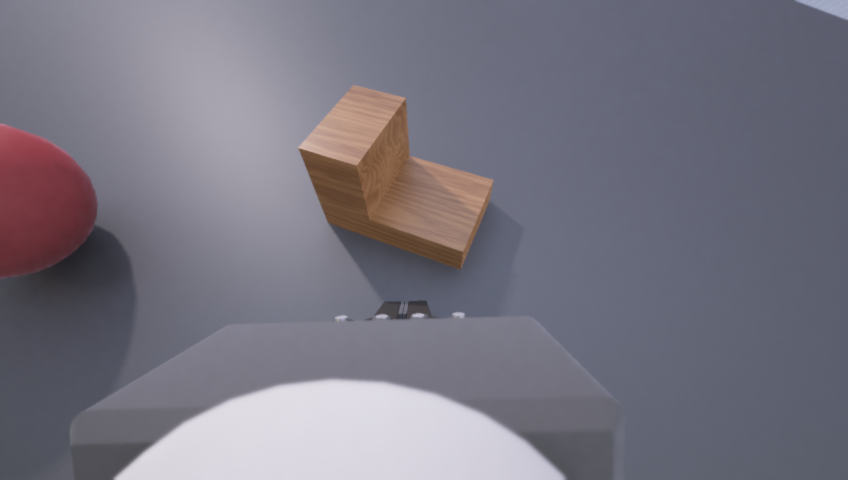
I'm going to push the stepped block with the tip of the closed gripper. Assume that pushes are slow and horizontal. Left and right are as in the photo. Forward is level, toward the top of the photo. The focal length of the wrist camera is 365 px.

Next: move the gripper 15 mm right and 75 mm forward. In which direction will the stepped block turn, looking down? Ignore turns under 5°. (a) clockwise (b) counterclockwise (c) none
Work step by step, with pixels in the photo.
The push goes from (405, 312) to (434, 191).
In the photo, it goes mostly up.
The center of mass is at (388, 180). Projected to the push's height, it's at (391, 198).
The push's line passes right of the center of mass.
Pushing up, right of the center of mass, turns it counterclockwise.
Answer: b

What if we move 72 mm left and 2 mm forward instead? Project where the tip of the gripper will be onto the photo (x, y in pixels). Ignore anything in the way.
(253, 309)

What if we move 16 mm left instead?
(370, 312)
